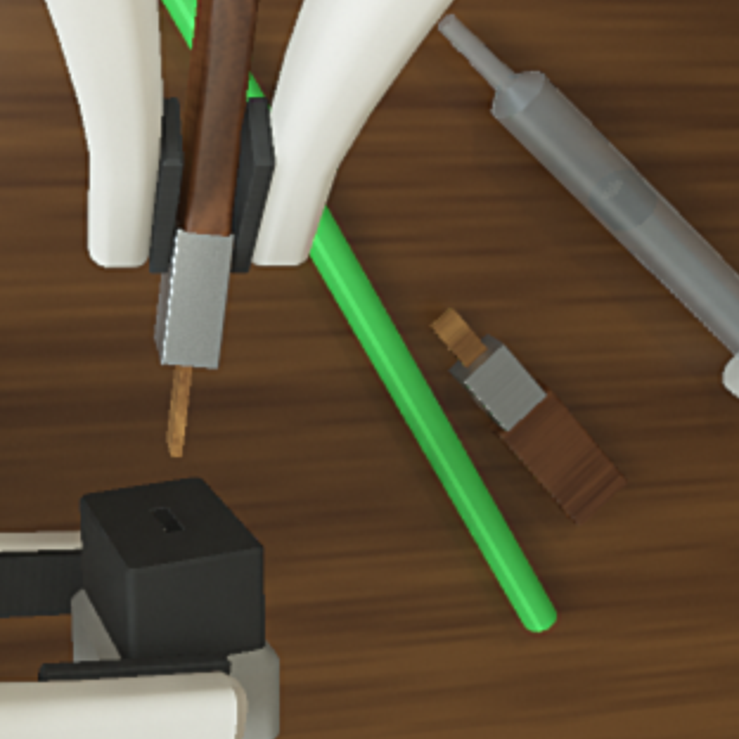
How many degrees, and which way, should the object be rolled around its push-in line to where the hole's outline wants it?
15° counterclockwise.
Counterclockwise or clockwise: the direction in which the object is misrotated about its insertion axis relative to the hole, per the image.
clockwise
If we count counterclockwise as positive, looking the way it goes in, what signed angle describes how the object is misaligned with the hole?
-15°
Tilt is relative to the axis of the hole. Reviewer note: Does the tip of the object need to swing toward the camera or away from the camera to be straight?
The tip needs to swing 3° away from the camera.
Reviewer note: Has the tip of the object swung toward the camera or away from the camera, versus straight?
The tip has swung 3° toward the camera.
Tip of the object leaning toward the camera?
Yes
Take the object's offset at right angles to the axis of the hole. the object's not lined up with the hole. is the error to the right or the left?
to the right
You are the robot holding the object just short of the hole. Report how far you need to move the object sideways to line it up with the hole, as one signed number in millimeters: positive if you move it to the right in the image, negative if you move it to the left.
-1 mm
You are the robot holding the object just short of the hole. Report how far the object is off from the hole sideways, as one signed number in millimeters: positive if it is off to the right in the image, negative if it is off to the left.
+1 mm
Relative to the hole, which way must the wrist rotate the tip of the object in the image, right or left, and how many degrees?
Right, 8 degrees
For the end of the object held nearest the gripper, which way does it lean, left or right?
right
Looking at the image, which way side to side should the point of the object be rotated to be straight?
Right
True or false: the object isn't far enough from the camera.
True
